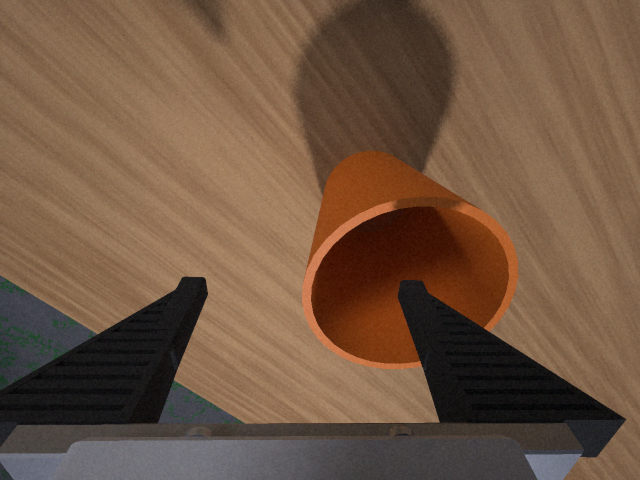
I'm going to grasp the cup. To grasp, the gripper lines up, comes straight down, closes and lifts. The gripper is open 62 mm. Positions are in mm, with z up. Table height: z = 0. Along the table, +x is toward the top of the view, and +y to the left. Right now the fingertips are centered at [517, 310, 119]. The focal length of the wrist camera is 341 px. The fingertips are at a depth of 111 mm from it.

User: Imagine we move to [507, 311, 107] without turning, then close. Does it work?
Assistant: No
